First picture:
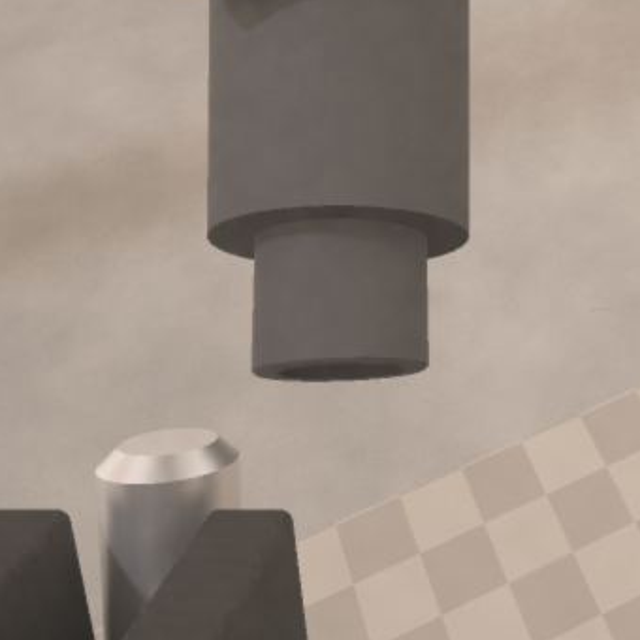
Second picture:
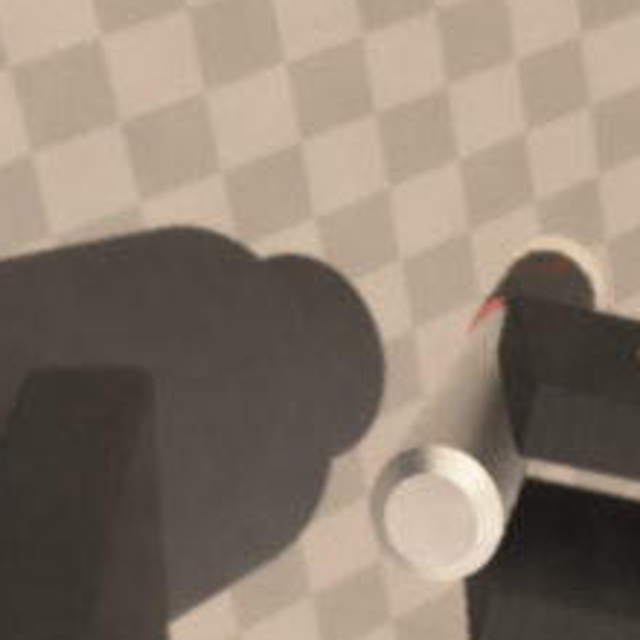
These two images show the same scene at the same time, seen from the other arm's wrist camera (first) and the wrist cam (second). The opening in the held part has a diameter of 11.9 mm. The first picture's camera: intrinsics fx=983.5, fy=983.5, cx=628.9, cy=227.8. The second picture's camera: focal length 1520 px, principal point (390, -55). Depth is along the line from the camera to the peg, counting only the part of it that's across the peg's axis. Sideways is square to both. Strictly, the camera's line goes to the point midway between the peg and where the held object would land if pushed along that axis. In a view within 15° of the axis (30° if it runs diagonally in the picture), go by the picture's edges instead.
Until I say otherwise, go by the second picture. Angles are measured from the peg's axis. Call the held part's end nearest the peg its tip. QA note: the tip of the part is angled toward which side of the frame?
Right
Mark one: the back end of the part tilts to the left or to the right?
left
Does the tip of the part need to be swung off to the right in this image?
No.
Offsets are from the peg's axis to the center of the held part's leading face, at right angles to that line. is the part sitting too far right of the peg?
no
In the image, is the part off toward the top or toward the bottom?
Top
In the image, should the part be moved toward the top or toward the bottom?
Bottom
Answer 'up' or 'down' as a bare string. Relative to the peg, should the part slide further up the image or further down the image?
down
